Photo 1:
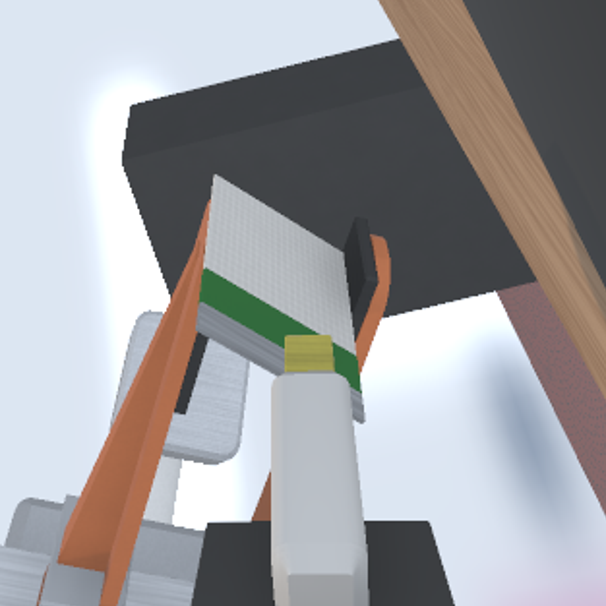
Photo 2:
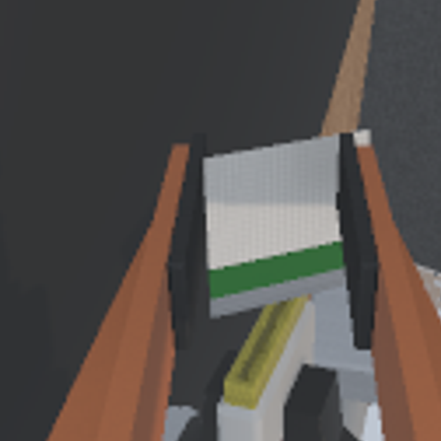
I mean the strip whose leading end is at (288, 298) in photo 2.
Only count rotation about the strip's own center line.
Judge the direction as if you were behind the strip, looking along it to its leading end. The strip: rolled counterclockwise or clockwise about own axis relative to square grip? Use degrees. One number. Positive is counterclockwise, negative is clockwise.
+22

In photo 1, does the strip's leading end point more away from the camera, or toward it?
Toward

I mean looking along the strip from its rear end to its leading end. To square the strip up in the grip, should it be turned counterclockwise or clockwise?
Clockwise
